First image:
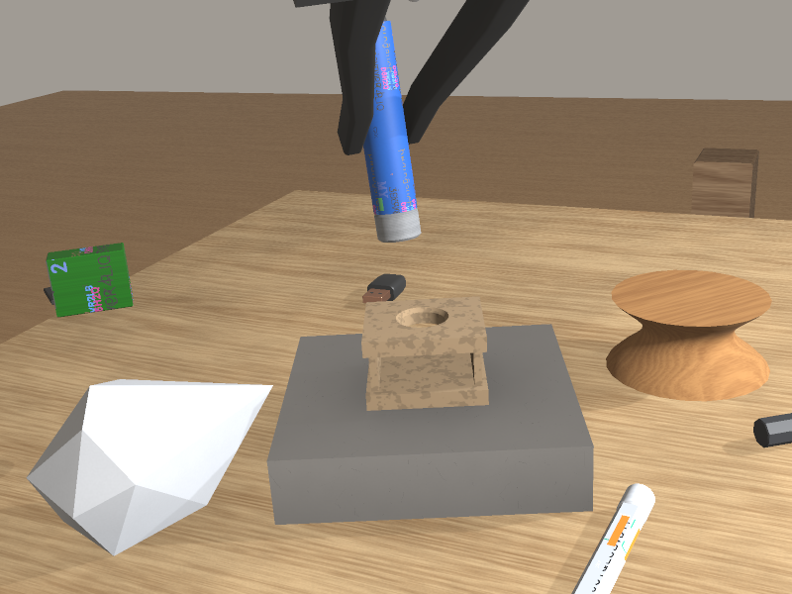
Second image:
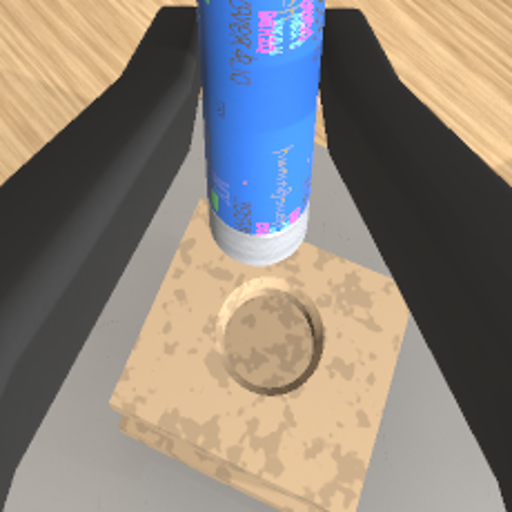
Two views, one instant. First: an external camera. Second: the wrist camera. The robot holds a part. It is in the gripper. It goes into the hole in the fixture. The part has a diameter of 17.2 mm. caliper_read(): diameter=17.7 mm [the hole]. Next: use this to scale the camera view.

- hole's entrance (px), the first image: [422, 316]
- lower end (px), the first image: [399, 238]
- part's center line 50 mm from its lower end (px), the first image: [380, 109]
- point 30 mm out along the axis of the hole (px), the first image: [418, 244]
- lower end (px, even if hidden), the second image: [258, 220]
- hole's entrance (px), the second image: [269, 334]
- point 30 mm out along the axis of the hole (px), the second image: [278, 285]
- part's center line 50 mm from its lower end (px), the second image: [260, 36]
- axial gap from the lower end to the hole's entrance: 30.2 mm
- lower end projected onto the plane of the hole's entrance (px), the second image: [252, 275]
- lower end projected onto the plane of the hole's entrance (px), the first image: [404, 309]
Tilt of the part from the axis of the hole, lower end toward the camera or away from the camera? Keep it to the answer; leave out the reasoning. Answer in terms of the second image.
toward
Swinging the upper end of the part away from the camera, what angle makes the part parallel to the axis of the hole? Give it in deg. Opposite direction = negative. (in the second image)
-8
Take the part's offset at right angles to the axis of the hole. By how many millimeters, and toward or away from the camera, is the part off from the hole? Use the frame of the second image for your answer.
10.0 mm away from the camera.
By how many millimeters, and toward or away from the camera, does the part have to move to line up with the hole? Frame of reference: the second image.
10.0 mm toward the camera.
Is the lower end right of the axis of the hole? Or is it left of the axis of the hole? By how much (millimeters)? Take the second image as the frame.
left, 5.1 mm
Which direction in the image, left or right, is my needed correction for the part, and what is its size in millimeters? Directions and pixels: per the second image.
Right, 5.1 mm
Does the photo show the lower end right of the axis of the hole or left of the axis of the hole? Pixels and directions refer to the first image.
left
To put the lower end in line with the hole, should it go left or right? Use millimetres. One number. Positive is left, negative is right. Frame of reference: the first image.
-7.0
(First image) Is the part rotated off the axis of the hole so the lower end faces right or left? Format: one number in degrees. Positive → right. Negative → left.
5
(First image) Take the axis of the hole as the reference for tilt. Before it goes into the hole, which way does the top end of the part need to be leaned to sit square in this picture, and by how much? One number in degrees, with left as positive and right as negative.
-5°
